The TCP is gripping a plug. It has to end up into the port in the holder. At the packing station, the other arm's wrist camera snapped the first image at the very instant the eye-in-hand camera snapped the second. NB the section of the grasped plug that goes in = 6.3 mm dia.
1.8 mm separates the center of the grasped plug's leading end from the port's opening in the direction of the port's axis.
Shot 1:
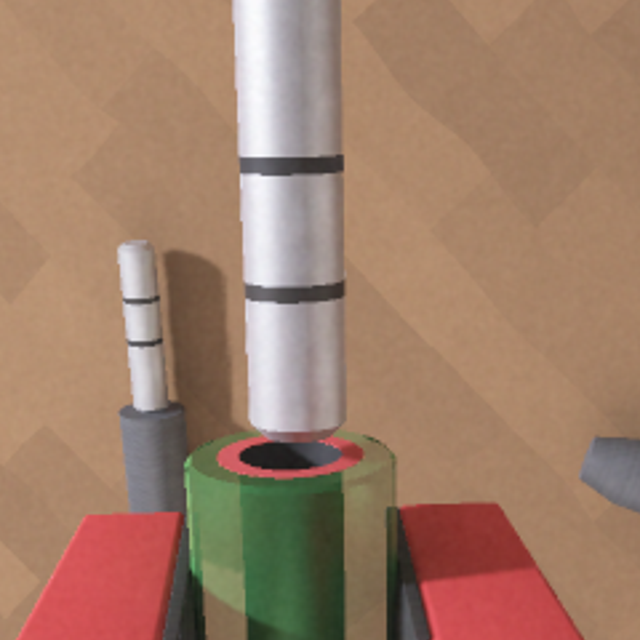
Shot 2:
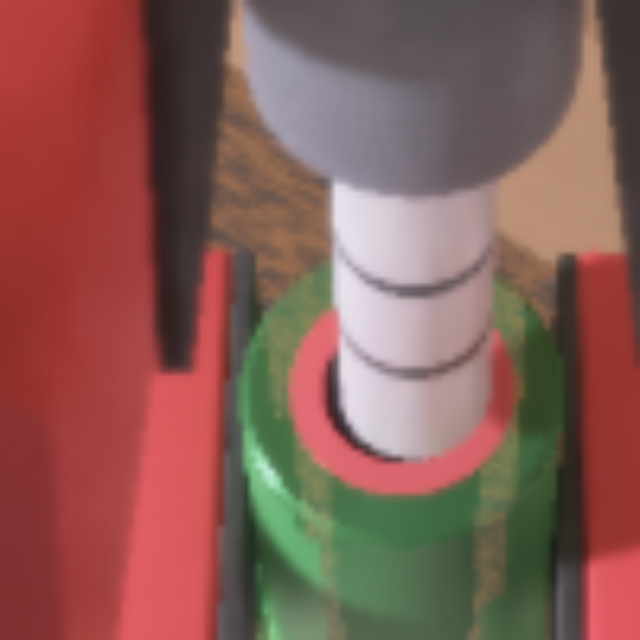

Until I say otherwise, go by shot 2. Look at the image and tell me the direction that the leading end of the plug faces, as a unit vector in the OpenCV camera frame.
[-0.03, 0.55, 0.83]

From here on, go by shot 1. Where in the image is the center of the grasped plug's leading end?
(298, 434)

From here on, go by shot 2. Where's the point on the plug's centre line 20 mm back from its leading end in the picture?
(414, 182)

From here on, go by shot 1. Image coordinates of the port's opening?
(290, 455)

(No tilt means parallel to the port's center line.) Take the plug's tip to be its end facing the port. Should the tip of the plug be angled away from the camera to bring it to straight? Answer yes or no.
yes

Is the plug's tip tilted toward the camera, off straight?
Yes.

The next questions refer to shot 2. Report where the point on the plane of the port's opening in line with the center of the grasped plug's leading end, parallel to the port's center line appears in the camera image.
(415, 414)

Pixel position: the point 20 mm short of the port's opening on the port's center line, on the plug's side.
(398, 194)

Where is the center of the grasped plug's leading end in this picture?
(415, 399)

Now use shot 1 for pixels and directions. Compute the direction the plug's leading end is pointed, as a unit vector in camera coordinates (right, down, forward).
[0.02, 0.93, 0.36]

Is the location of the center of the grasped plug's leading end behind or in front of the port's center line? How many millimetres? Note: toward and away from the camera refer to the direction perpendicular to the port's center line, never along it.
1 mm in front

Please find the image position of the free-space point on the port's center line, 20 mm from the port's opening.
(280, 141)

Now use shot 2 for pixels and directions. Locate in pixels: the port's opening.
(402, 388)

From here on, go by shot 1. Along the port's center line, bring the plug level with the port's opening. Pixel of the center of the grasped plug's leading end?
(299, 460)

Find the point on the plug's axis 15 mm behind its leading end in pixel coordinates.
(292, 197)

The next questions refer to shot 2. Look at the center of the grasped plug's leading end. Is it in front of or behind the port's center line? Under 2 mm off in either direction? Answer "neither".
neither

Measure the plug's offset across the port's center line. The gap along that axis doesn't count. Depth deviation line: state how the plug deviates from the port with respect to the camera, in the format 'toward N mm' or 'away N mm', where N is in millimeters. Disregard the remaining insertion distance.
toward 1 mm
